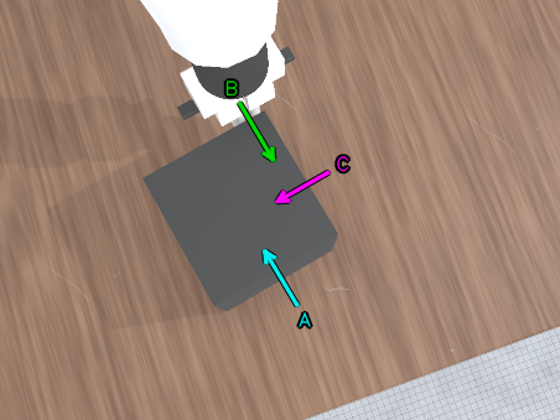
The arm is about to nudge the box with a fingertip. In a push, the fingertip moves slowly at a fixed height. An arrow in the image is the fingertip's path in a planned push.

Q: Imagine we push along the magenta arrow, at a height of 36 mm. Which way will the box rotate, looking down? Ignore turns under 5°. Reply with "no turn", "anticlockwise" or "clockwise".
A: no turn
